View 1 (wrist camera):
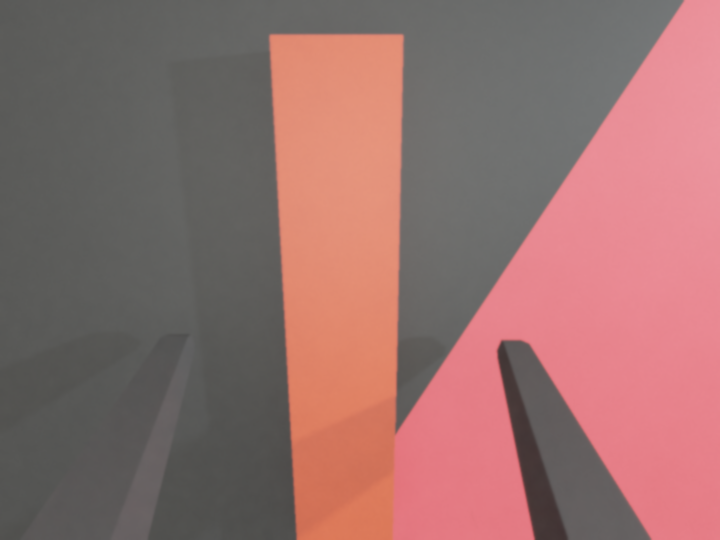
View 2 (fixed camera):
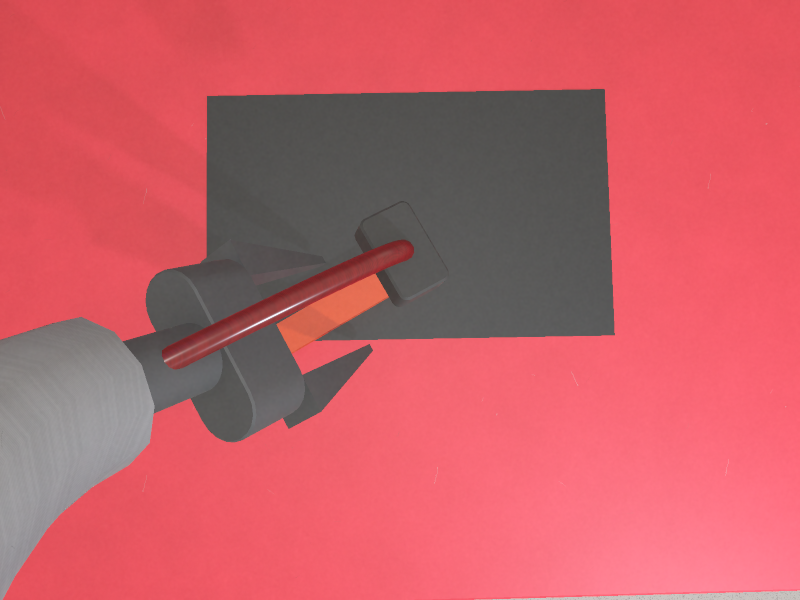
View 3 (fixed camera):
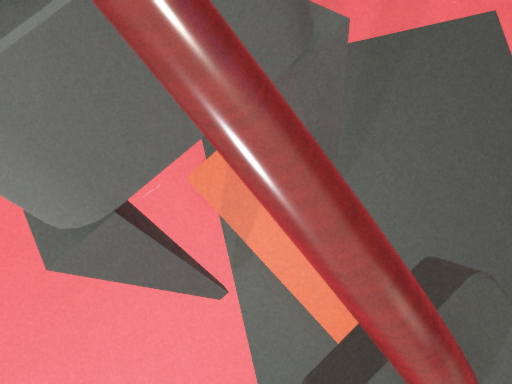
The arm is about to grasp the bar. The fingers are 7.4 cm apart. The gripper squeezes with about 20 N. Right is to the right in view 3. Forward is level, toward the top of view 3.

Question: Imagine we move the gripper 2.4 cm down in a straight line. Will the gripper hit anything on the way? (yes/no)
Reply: yes
